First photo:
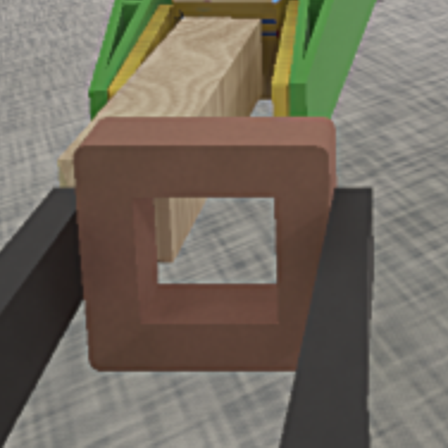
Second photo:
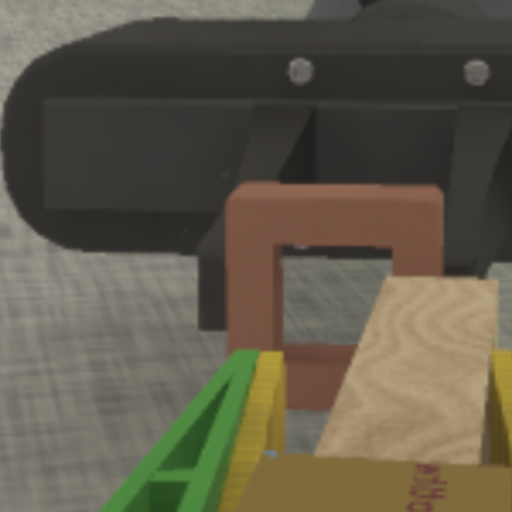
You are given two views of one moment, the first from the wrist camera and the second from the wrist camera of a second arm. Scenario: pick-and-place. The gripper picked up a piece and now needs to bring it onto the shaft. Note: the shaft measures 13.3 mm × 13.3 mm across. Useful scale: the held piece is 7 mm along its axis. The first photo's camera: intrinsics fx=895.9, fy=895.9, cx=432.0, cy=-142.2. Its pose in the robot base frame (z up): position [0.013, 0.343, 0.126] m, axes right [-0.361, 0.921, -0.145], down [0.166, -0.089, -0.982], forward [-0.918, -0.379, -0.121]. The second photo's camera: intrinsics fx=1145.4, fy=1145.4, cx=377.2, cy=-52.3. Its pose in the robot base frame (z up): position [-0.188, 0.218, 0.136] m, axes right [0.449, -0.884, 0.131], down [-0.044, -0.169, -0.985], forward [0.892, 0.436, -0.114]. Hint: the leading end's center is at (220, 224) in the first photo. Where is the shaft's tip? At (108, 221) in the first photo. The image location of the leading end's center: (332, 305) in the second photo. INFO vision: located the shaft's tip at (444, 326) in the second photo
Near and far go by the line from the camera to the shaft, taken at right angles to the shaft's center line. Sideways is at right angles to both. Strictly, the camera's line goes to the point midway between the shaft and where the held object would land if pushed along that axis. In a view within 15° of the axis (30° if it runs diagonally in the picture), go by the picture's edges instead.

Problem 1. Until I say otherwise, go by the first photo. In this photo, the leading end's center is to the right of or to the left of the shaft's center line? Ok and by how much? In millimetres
Right, 11.4 mm
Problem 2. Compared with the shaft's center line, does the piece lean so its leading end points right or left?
Left
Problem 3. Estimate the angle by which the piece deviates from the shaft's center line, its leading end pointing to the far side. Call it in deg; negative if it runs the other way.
+1
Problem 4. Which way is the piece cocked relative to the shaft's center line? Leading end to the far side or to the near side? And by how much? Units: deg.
Far side, 1°
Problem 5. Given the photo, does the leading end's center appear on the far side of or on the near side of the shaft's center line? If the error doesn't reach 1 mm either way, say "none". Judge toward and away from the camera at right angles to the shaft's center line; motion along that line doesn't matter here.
Near side
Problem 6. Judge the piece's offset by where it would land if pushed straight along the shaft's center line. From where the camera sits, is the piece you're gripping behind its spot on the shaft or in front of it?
In front
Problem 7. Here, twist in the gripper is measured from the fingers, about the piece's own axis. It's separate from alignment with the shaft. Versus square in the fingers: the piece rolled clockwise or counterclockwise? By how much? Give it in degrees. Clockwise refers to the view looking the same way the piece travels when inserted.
0°
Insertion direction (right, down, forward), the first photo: [0.04, -0.18, 0.98]
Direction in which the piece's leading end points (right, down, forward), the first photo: [0.00, -0.18, 0.98]
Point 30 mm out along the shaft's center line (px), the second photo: (461, 250)
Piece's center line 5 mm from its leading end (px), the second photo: (338, 291)
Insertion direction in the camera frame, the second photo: [-0.14, 0.04, -0.99]
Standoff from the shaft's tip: 2.0 mm
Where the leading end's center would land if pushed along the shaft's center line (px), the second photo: (329, 311)
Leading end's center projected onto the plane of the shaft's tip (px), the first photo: (225, 215)
